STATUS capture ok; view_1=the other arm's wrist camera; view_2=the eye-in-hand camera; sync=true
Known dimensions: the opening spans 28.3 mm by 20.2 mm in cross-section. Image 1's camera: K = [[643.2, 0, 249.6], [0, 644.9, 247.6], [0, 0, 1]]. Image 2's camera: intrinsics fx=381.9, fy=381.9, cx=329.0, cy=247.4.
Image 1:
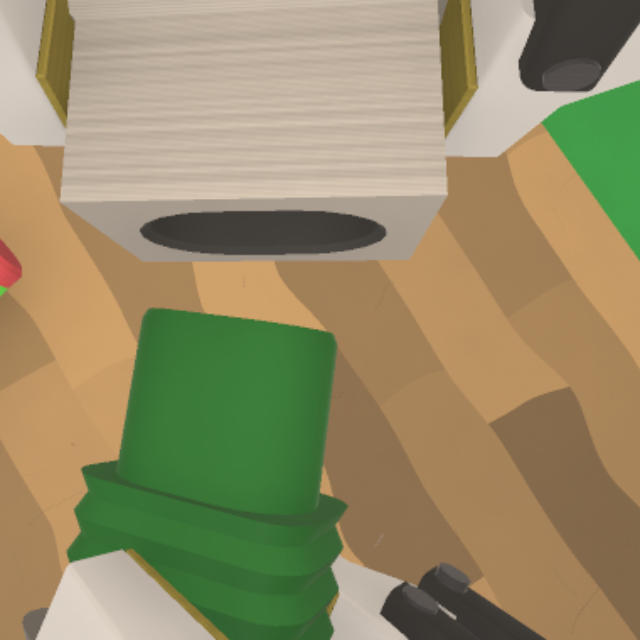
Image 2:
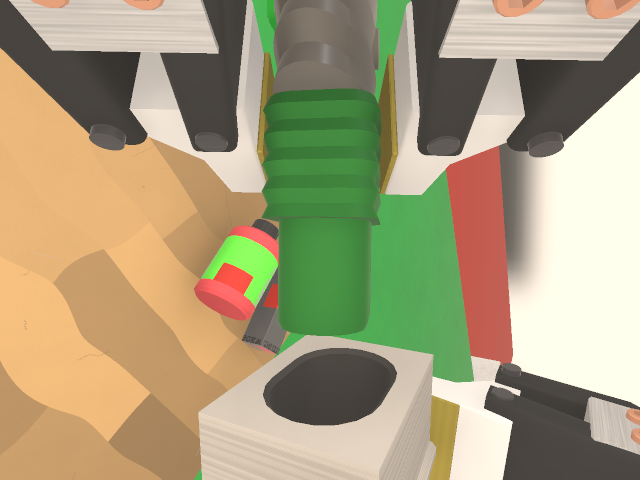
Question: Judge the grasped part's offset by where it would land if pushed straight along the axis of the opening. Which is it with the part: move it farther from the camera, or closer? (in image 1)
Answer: Move it closer to the camera, 3.3 mm.
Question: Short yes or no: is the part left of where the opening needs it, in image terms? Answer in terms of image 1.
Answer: Yes
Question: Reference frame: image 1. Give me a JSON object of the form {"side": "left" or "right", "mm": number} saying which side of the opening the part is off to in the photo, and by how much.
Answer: {"side": "left", "mm": 2.7}
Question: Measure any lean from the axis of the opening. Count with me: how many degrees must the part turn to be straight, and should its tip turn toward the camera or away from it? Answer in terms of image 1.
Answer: 4 degrees, away from the camera.
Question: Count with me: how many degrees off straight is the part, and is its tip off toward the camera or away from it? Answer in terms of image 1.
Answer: 4 degrees, toward the camera.
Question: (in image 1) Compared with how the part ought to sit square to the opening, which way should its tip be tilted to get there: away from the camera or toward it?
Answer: Away from the camera
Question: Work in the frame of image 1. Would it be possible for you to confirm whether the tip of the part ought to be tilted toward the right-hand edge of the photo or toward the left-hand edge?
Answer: It ought to be tilted toward the left-hand edge.
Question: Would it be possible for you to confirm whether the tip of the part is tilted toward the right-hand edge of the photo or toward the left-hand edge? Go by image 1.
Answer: It is tilted toward the right-hand edge.
